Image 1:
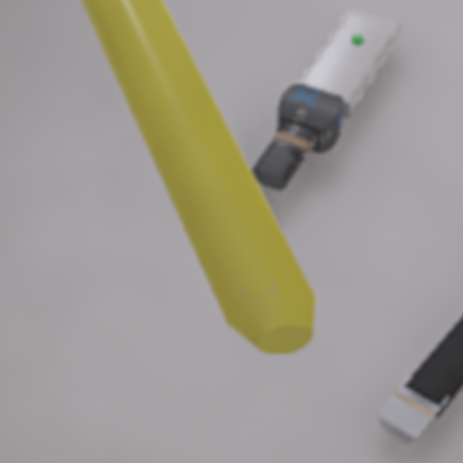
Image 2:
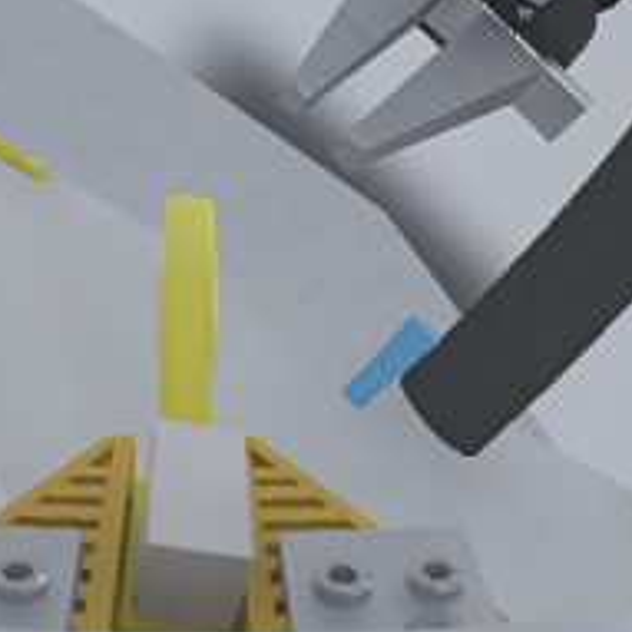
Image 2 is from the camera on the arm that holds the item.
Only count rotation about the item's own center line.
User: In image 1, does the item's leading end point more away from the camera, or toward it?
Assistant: Toward
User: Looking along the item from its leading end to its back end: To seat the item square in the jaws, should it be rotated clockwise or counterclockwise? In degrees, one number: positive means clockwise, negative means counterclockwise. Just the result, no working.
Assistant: 10
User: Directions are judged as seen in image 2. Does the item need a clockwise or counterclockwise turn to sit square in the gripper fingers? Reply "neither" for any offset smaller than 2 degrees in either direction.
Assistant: Counterclockwise
